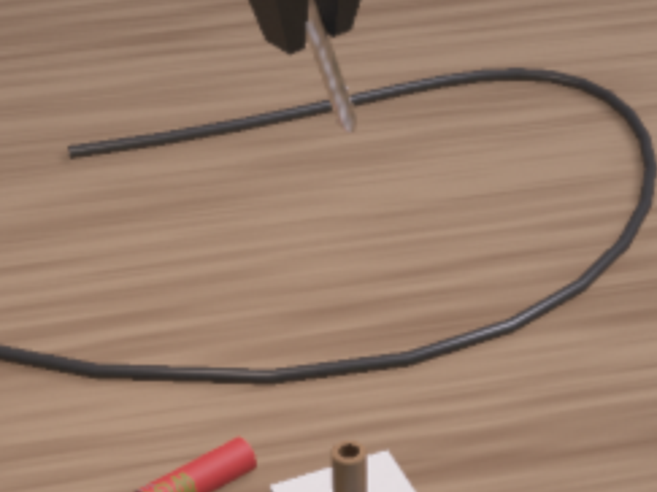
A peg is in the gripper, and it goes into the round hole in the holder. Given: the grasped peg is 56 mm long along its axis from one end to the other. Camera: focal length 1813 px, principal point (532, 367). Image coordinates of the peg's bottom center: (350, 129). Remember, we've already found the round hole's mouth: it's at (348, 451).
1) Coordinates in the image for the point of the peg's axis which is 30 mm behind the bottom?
(316, 31)
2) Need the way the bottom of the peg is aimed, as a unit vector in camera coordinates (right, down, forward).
[0.17, 0.61, 0.77]
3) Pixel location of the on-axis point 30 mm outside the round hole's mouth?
(346, 354)
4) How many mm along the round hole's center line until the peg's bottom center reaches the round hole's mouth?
71 mm
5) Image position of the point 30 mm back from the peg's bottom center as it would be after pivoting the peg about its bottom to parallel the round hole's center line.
(348, 12)
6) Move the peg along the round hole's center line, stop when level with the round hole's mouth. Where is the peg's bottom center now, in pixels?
(355, 367)
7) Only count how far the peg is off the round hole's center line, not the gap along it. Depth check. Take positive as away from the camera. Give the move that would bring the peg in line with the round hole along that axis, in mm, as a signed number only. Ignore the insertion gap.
-32
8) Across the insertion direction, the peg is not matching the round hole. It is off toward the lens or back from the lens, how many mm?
Back from the lens, 32 mm.
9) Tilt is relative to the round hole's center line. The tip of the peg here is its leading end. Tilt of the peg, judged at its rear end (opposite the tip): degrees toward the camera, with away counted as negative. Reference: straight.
12°
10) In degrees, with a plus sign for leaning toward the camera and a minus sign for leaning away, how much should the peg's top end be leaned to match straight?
-12°
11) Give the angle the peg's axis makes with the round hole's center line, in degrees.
18°
